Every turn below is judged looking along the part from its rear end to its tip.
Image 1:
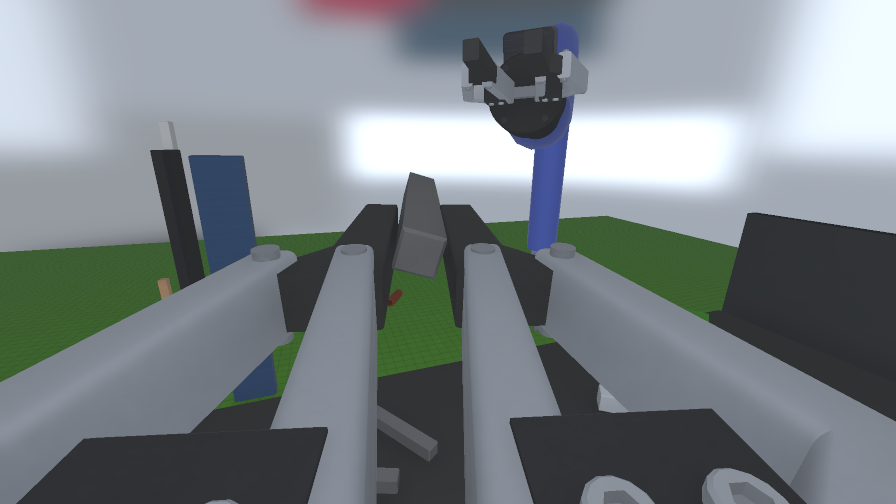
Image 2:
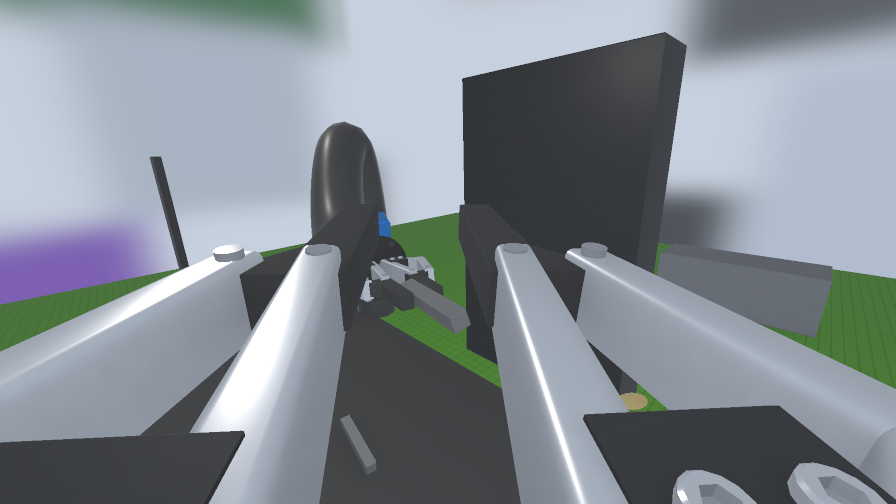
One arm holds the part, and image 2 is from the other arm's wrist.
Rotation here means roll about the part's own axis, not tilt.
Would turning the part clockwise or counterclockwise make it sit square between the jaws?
counterclockwise

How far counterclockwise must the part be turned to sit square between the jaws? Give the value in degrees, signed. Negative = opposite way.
16

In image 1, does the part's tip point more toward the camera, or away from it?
away
